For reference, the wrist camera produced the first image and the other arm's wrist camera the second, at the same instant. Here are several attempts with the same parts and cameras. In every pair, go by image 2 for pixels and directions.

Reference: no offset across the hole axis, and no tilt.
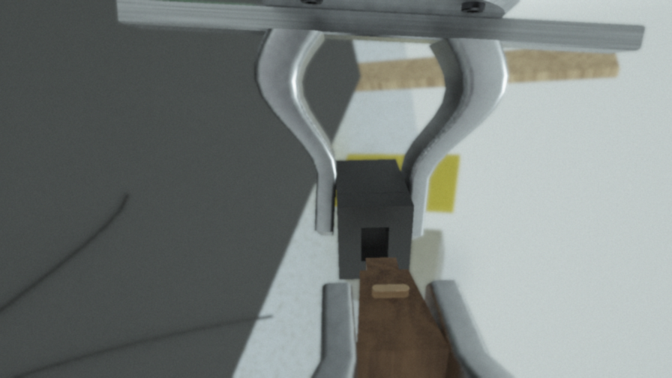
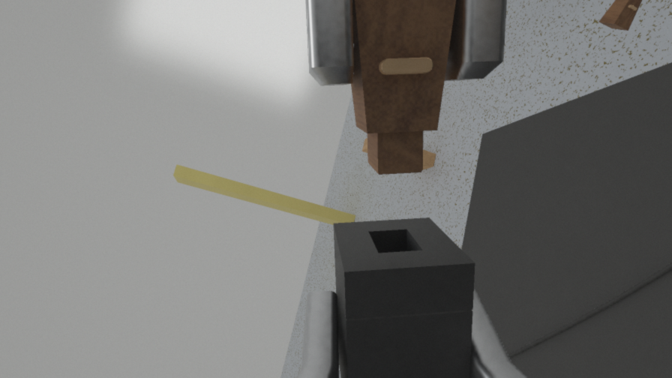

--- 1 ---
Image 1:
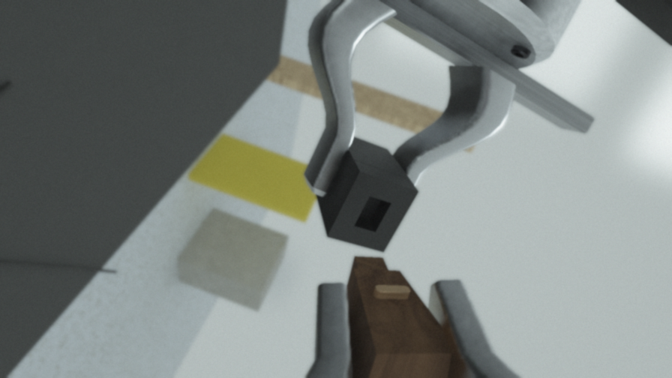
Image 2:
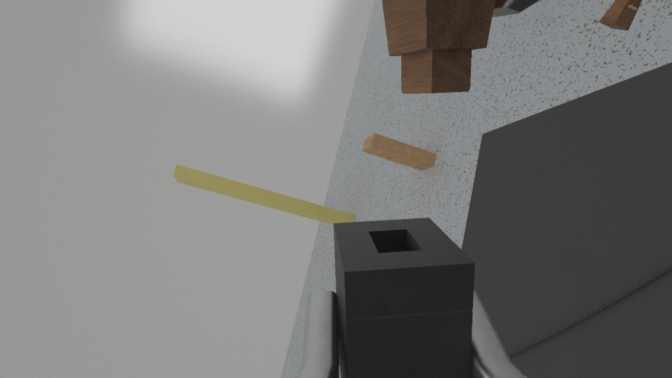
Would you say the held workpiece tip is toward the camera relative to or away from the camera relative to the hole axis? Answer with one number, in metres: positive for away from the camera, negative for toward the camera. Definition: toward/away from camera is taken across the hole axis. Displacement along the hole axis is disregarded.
0.0051
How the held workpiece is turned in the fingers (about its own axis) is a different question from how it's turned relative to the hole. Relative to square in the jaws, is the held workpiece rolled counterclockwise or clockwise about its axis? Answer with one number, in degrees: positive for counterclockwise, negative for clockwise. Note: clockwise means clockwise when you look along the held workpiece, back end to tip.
-12
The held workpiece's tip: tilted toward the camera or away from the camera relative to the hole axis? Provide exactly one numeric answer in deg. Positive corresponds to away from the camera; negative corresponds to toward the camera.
0

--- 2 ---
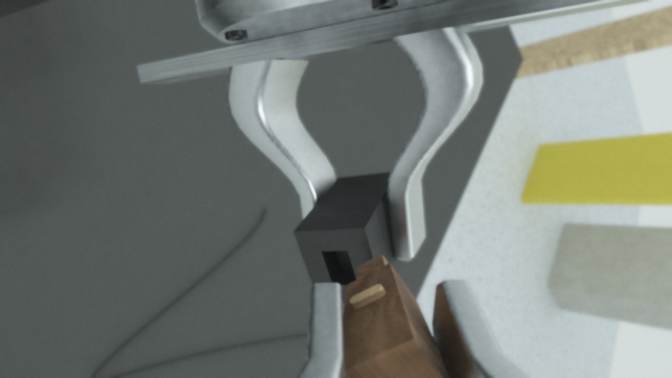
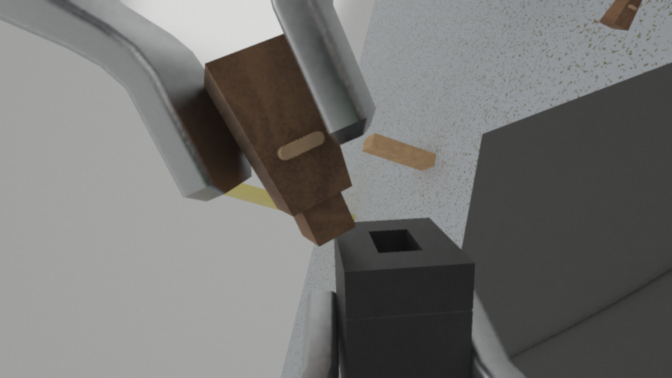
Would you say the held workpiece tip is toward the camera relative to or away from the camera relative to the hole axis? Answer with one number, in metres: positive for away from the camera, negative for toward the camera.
-0.0010
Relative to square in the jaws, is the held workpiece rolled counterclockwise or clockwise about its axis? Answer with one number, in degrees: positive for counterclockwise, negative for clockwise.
31
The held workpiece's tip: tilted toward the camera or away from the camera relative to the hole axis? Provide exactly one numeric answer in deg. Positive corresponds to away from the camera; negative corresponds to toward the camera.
-1
